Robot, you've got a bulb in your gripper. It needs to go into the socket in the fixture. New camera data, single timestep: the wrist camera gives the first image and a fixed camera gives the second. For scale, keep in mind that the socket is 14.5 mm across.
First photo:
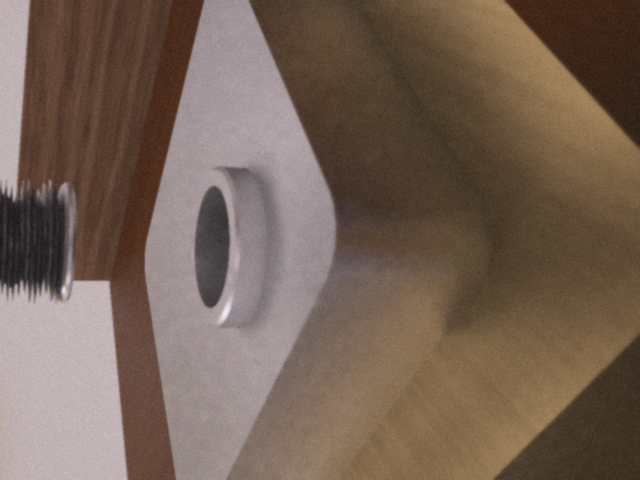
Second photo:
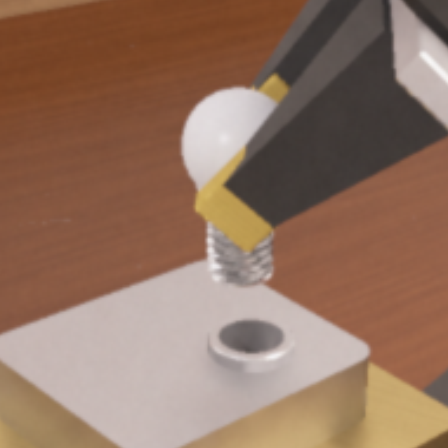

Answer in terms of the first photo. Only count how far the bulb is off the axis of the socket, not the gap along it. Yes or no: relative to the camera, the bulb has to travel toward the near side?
Yes
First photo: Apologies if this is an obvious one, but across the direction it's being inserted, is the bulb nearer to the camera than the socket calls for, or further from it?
further
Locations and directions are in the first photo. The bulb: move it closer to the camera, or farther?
Closer
